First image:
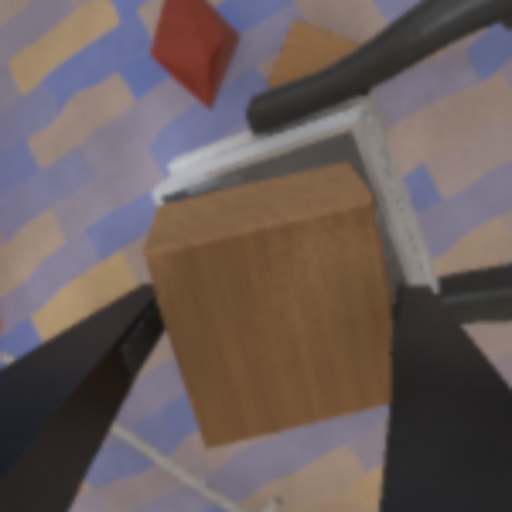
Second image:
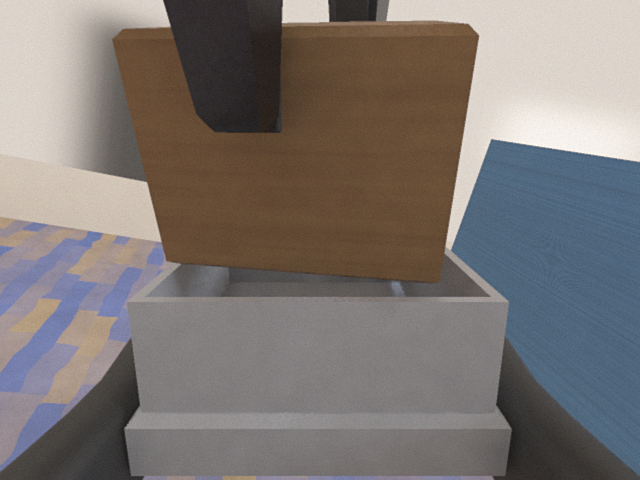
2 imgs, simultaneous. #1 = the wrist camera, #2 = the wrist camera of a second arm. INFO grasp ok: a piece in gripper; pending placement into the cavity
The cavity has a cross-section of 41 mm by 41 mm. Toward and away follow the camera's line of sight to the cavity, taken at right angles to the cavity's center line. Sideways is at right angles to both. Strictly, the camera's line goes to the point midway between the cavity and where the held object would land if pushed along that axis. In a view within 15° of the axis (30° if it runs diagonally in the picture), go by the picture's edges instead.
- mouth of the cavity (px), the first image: (290, 258)
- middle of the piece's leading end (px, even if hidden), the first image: (273, 272)
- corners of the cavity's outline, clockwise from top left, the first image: (160, 196), (351, 130), (420, 318), (240, 369)
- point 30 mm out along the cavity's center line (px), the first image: (260, 327)
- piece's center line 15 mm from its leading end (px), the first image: (278, 300)
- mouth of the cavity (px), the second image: (318, 249)
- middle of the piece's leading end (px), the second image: (318, 216)
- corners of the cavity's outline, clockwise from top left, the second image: (144, 296), (225, 223), (412, 223), (491, 296)
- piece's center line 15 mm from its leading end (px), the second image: (317, 129)
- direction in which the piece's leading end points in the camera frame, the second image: [0.02, 0.87, 0.49]
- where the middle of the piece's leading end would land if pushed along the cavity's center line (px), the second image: (318, 244)
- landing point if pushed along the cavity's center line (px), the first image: (277, 262)
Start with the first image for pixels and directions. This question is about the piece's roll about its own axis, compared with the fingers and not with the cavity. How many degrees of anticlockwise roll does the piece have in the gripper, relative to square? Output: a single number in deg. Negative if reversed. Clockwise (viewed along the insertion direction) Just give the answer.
9
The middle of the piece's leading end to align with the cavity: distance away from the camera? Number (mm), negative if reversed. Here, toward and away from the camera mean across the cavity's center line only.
-2.0
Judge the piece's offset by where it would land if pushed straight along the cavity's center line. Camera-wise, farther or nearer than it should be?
Farther
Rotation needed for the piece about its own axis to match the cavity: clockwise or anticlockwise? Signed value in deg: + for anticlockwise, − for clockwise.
9
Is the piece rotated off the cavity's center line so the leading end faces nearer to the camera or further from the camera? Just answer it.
further
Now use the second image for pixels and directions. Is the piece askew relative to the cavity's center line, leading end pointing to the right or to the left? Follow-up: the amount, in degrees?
1 degree right
